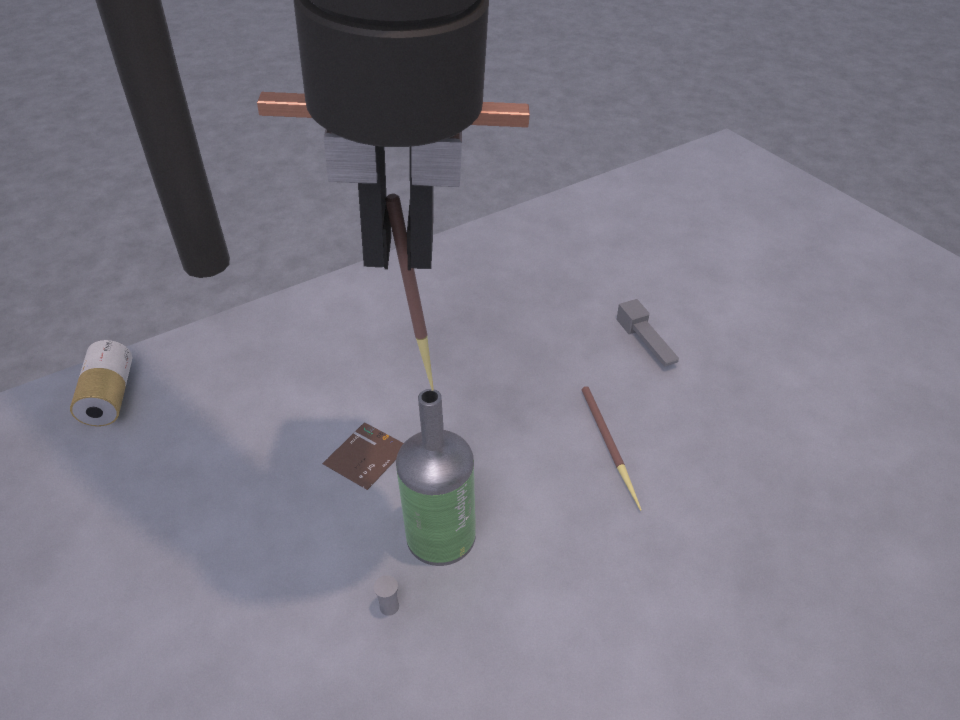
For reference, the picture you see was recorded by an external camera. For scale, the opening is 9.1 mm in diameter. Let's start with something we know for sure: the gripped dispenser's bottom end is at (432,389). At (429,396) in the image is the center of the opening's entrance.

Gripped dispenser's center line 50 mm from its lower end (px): (417,316)
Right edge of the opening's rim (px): (438,396)
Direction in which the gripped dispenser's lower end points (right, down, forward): [0.11, 0.73, 0.67]
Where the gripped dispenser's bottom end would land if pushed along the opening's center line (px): (433,401)
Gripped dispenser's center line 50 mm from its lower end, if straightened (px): (427,318)

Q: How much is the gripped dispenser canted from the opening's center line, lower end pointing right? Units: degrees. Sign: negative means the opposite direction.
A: 5

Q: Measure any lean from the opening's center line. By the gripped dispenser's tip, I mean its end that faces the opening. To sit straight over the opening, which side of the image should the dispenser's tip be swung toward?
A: Left

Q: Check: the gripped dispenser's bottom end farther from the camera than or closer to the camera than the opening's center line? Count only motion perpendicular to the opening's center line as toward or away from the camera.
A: Closer

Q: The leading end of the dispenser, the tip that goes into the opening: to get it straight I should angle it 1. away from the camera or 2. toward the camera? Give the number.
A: 1
